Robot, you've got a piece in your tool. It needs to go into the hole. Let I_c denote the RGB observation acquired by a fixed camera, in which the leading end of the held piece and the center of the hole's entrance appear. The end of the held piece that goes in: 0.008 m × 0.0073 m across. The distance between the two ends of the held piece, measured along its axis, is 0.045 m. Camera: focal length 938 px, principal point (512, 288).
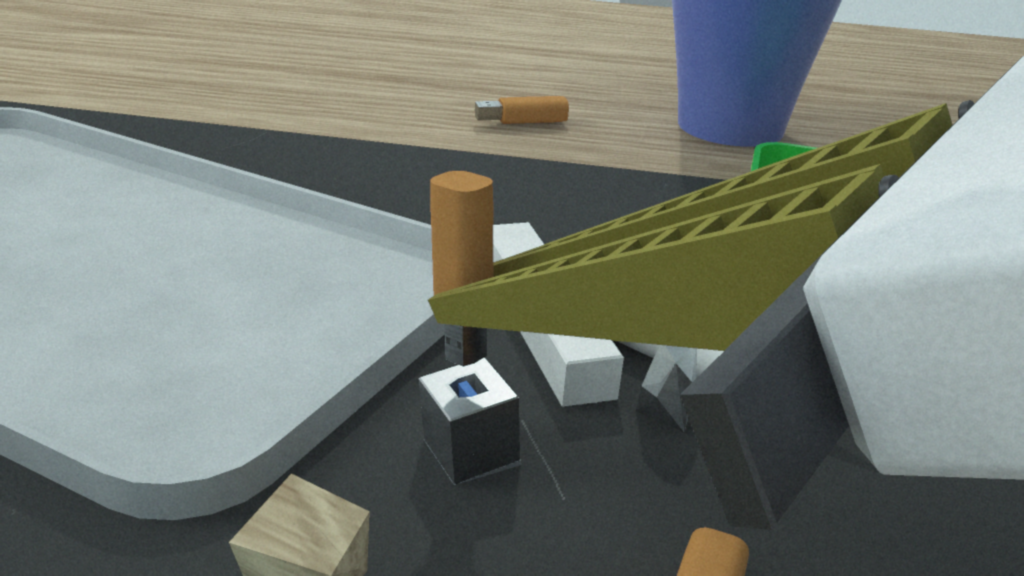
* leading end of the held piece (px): (464, 357)
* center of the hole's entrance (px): (467, 386)
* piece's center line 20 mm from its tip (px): (463, 282)
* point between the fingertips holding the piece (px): (458, 294)
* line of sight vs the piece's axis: 59.6 degrees
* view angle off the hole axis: 52.4 degrees
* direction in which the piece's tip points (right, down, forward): [-0.01, 0.90, 0.44]
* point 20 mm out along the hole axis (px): (464, 318)
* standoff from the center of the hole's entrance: 8.0 mm
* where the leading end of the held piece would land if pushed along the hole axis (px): (465, 384)
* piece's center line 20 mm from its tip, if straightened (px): (460, 286)

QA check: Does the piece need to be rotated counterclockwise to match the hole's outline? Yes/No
No

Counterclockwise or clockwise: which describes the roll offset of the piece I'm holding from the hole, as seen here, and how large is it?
Counterclockwise, 24.0°.

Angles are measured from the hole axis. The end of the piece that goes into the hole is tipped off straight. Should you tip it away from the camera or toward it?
away

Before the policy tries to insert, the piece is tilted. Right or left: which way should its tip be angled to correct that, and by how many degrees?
Right, 2.0 degrees

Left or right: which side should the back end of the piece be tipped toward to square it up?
Left

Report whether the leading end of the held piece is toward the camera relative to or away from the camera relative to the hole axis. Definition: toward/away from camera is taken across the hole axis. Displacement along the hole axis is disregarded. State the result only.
away

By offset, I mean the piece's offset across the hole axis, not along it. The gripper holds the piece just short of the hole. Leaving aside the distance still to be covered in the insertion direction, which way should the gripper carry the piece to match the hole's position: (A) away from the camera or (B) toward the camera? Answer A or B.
B
